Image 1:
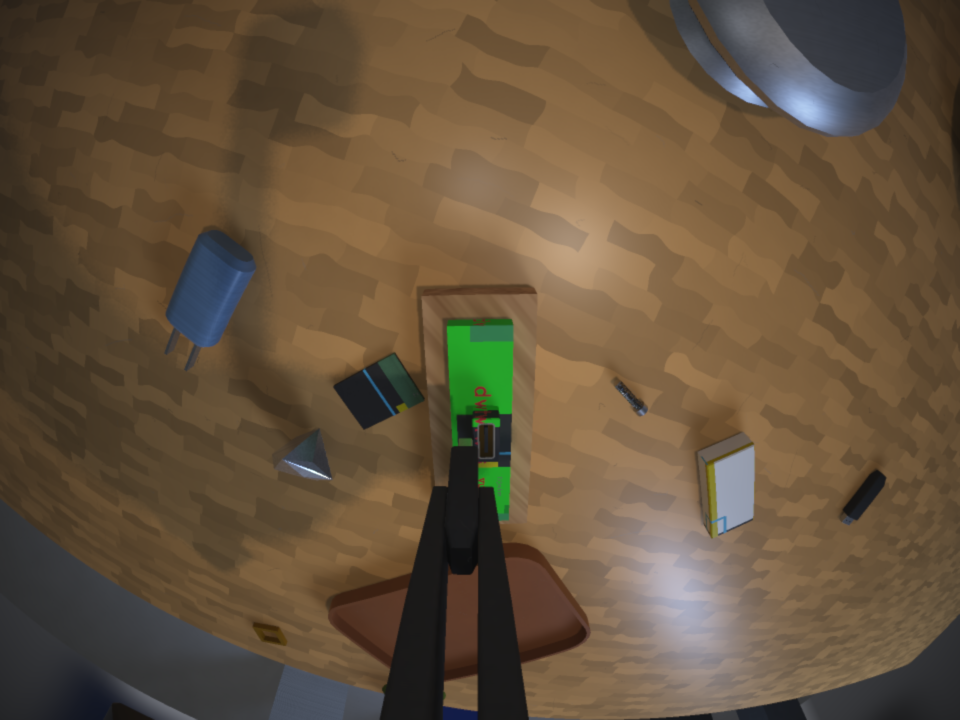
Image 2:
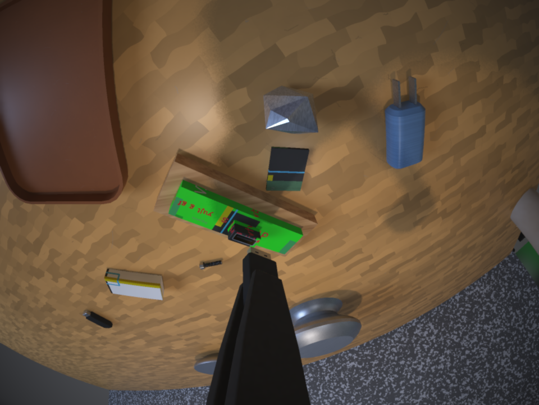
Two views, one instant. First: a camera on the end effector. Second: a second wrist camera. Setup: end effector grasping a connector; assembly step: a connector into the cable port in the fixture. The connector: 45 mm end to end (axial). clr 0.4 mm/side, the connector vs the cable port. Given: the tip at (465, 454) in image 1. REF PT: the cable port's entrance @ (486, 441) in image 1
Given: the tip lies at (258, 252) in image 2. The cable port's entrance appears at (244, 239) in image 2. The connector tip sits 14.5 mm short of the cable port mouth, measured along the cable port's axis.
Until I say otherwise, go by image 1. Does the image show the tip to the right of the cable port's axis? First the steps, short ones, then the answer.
Tip at (465, 454), cable port at (486, 441)
Gap along the axis ≈ 14.5 mm
Pushed straight in, it lands at (466, 431)
Its miss has a component of 19.8 px to the left
Scale that way ≈ 2.72 px/mm
Offset = 19.8 / 2.72 = 7.3 mm
=> No
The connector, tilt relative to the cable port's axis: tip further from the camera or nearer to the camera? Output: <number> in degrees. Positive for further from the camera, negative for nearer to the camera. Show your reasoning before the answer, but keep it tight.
Tip at (465, 454)
30 mm back along its center line: (463, 520)
If it were straight, that would be at (463, 515)
The difference has a component of 5.5 px further from the camera
At about 2.53 px/mm, that's 5.5 / 2.53 = 2.2 mm
Its rear end leans asin(2.2 / 30) = 4° that way, so its tip points nearer to the camera
=> -4
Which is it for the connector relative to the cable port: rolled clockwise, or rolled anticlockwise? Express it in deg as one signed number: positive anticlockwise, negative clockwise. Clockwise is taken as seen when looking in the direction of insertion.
-1
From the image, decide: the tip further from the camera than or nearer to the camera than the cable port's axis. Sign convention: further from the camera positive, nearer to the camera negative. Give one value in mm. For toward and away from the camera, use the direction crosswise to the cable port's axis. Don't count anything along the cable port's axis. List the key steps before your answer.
Image 1: tip at (465, 454), cable port at (486, 441)
Image 2: tip at (258, 252), cable port at (244, 239)
Let g be the gap along the axis, d the offset away from image 1's camera, and s the offset to the right in image 1
s ≈ -7.3 mm
In image 1 it looks 4.2 mm out along the axis: 0.55 g + 0.83 d + 0.03 s = 4.2
In image 2 it looks 8.3 mm out along the axis: 0.74 g - 0.38 d + 0.56 s = 8.3
Solving: g = 14.5 mm, d = -4.3 mm
=> -4.3
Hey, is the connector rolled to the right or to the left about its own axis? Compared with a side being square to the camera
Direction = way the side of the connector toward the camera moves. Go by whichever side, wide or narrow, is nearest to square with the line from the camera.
Left
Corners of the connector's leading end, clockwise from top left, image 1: (458, 438), (472, 438), (472, 470), (459, 470)
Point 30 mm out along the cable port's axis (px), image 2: (248, 278)
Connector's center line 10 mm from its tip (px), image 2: (259, 265)
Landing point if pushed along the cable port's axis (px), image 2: (256, 234)
